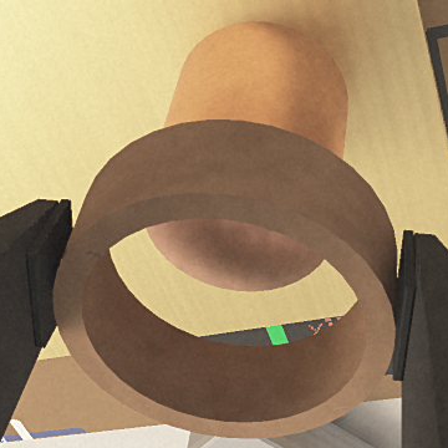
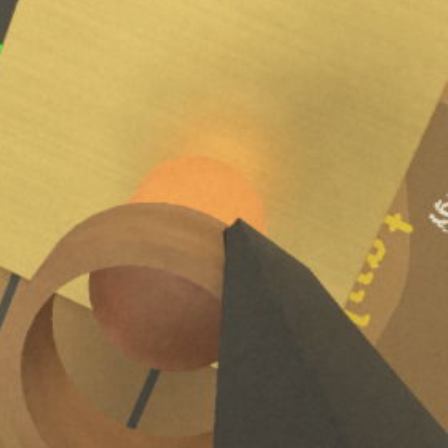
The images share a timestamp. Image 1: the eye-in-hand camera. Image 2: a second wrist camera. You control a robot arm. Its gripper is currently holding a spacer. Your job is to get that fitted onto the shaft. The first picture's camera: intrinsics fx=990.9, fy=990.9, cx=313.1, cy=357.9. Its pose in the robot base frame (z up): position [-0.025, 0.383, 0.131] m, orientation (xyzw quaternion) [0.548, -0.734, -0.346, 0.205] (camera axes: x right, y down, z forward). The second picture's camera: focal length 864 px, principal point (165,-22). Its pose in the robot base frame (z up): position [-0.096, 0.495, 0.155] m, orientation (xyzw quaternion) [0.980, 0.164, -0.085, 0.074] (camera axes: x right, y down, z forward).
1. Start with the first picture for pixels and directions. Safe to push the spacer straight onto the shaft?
Yes. It's lined up and straight, so guide it straight on.
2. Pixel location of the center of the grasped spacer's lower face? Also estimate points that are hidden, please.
(238,254)
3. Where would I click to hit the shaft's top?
(238,220)
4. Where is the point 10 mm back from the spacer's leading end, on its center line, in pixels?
(228,309)
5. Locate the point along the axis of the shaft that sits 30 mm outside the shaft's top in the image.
(204,393)
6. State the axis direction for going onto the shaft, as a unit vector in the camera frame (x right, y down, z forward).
[0.08, -0.73, 0.68]
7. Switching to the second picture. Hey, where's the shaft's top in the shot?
(168,293)
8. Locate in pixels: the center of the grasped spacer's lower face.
(160,331)
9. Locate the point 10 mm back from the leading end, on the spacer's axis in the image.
(146,370)
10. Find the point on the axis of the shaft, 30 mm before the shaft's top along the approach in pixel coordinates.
(121,410)
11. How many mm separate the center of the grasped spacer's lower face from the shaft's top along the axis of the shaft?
8.2 mm
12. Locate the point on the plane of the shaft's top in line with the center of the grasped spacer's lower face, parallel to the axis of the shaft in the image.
(171,304)
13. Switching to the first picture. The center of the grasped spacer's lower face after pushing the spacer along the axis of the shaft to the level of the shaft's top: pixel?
(247,212)
